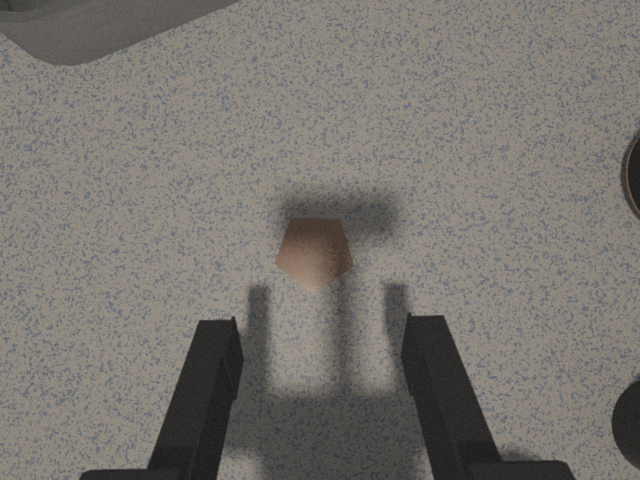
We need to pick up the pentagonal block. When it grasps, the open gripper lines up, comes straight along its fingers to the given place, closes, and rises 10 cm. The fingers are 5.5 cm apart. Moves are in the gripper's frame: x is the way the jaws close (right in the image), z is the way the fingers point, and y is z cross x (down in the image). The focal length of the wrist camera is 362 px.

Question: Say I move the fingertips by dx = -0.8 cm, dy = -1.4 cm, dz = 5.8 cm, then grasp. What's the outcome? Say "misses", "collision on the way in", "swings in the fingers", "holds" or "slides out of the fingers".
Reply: holds
